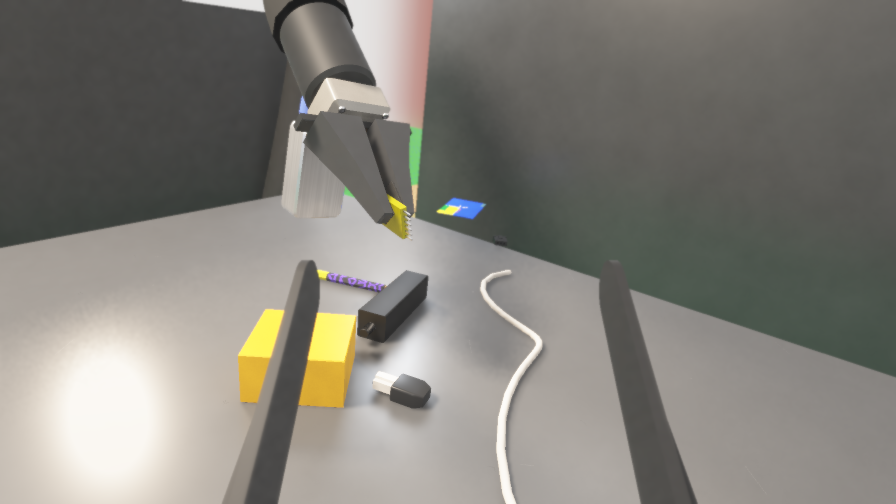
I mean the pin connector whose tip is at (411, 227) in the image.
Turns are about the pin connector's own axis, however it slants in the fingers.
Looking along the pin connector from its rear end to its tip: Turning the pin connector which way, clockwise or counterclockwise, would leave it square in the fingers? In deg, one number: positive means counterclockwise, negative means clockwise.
21

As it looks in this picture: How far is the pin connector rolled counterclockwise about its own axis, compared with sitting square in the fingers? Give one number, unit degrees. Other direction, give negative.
21

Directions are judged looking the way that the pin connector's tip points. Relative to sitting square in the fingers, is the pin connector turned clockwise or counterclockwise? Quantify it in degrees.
21° clockwise

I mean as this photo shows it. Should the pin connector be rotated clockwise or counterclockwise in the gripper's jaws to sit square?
clockwise
